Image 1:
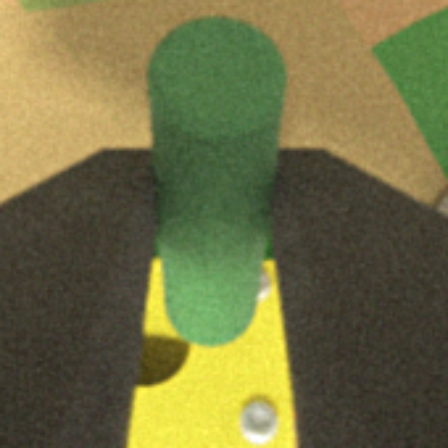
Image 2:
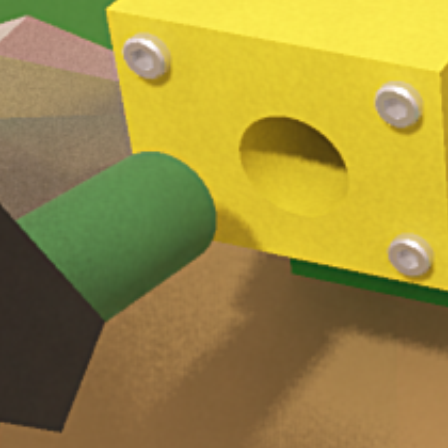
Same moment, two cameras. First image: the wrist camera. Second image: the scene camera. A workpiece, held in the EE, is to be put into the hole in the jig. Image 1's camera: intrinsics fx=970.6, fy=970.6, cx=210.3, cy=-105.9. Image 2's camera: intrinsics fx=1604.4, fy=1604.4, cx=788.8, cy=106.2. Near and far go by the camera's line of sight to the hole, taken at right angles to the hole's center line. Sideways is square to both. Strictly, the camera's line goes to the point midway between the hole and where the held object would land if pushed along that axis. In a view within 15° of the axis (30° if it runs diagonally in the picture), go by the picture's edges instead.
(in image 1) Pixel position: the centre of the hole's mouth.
(145, 341)
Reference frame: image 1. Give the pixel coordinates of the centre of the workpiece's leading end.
(210, 300)
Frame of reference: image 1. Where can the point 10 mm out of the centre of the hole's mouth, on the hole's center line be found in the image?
(143, 309)
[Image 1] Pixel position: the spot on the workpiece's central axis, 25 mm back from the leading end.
(212, 240)
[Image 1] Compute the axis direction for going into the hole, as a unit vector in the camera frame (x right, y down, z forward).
[0.00, 0.81, 0.59]
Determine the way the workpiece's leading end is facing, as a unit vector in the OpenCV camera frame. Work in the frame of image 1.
[-0.01, 0.66, 0.75]
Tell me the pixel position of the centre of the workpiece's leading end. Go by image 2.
(168, 204)
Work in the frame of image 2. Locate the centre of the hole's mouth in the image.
(294, 167)
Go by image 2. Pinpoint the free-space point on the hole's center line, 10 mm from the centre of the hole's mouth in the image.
(255, 208)
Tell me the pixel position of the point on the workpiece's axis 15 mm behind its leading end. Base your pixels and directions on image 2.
(95, 250)
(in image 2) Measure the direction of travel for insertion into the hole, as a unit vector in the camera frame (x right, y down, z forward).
[0.24, -0.51, 0.83]
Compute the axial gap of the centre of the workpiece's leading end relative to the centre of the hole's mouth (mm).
12.1
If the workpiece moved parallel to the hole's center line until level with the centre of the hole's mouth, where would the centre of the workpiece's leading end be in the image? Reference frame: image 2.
(218, 154)
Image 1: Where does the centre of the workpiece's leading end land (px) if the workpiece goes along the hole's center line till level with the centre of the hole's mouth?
(210, 339)
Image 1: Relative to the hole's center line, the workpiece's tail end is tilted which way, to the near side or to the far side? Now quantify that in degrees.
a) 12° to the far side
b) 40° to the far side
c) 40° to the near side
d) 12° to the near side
d
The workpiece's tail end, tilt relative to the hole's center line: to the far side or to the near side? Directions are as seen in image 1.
near side
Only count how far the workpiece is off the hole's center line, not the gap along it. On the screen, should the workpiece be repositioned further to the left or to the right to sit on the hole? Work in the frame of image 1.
It should be repositioned further to the left.
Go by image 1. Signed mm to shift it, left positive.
11.2 mm
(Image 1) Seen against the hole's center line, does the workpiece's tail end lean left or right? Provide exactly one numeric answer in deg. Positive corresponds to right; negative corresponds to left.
0
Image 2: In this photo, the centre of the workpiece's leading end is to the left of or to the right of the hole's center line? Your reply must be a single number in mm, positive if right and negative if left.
-8.3
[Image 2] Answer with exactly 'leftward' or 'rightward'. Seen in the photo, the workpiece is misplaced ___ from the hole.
leftward
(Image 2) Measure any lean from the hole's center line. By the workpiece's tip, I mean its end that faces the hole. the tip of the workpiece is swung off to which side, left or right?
right
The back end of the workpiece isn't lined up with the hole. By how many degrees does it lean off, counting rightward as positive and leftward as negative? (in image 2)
-8°
